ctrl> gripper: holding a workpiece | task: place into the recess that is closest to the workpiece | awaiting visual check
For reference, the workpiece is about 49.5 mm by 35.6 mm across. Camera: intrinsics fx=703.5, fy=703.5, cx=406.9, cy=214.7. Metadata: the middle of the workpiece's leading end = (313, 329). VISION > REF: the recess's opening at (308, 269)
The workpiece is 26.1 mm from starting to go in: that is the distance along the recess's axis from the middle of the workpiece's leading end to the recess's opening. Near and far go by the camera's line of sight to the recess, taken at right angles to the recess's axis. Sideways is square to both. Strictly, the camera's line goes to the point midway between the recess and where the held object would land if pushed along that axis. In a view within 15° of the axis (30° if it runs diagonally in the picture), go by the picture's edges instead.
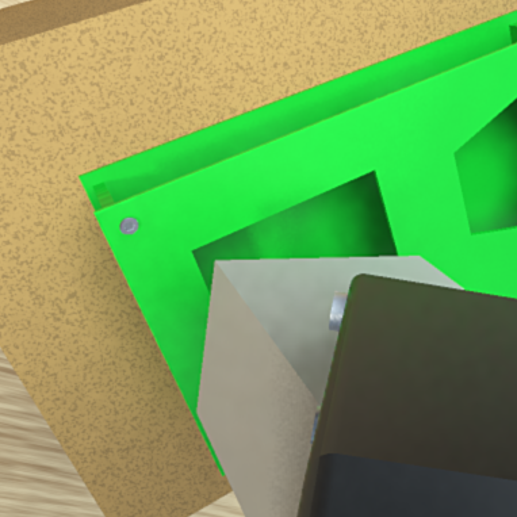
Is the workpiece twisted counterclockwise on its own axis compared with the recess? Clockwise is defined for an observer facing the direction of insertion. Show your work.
Across its tip, its midline runs from (206, 337) to (403, 321)
Matched to the recess, that would run from (212, 380) to (402, 282)
So it's rolled about 26° clockwise
Answer: No
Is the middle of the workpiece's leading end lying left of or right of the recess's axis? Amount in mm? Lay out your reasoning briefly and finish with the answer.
Tip at (313, 329), recess at (308, 269)
Gap along the axis ≈ 26.1 mm
Pushed straight in, it lands at (274, 285)
Its miss has a component of 35.9 px left
Scale that way ≈ 3.88 px/mm
Offset = 35.9 / 3.88 = 9.3 mm
Answer: 9.3 mm left
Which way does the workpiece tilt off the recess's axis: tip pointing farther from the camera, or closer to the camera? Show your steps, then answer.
Tip at (313, 329)
10 mm back along its center line: (331, 350)
If it were straight, that would be at (330, 349)
The difference has a component of 1.3 px farther from the camera
At about 3.66 px/mm, that's 1.3 / 3.66 = 0.4 mm
Its back end leans asin(0.4 / 10) = 2° that way, so its tip points closer to the camera
Answer: Closer
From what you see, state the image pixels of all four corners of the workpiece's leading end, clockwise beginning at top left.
(216, 261), (416, 256), (390, 383), (198, 409)
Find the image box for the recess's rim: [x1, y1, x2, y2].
[191, 169, 406, 370]
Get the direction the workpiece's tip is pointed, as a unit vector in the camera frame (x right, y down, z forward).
[-0.50, -0.34, 0.80]
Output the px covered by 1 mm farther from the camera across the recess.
3.2
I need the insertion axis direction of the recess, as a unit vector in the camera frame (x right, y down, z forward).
[-0.49, -0.30, 0.82]
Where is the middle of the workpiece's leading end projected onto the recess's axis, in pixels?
(351, 310)
